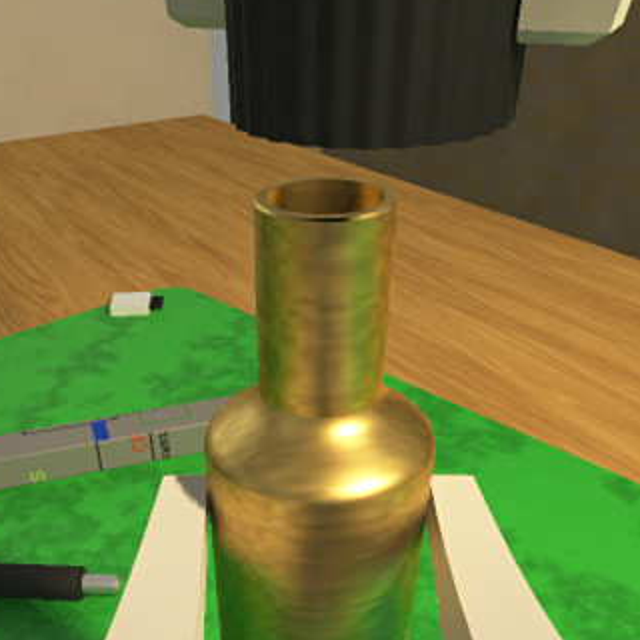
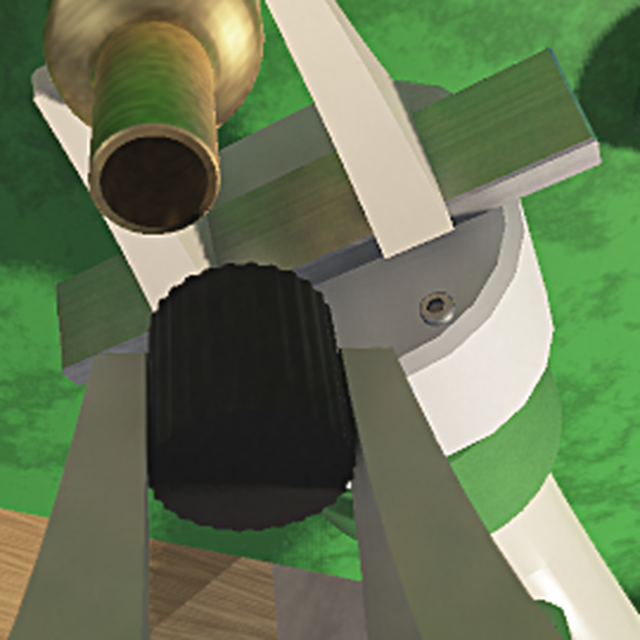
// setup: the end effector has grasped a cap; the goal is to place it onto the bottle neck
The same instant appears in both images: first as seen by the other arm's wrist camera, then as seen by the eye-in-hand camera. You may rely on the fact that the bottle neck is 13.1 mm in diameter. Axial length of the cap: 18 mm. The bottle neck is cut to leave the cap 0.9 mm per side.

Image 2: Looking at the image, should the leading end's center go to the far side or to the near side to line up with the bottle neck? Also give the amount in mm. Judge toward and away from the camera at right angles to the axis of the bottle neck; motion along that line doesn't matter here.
near side, 12 mm
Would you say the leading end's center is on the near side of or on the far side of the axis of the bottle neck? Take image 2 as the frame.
far side
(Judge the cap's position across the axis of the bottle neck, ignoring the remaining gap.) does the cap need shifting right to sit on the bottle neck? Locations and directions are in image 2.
no
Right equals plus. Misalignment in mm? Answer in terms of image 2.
8 mm
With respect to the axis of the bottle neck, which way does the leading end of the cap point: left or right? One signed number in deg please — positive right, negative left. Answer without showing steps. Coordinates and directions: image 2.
0
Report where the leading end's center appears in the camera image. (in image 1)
(369, 114)
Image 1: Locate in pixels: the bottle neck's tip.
(325, 195)
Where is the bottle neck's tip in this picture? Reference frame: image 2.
(154, 183)
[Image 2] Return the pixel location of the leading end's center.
(239, 333)
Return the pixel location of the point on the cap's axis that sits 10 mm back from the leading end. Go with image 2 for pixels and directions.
(245, 407)
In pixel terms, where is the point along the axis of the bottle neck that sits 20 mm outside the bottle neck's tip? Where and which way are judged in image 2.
(154, 326)
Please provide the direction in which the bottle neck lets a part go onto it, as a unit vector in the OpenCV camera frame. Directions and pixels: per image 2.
[-0.01, -0.79, 0.61]
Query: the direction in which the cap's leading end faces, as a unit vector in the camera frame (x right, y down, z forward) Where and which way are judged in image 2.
[0.00, -0.79, 0.61]
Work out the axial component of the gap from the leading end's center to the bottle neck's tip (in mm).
9 mm
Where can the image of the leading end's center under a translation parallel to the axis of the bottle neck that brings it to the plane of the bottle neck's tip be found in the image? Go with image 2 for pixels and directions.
(234, 273)
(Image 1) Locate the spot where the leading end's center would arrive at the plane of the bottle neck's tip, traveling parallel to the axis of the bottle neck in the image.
(361, 252)
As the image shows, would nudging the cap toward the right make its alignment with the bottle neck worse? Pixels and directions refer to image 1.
Yes
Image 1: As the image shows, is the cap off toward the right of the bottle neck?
Yes
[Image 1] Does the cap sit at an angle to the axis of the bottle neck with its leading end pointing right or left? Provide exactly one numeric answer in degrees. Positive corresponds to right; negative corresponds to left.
0
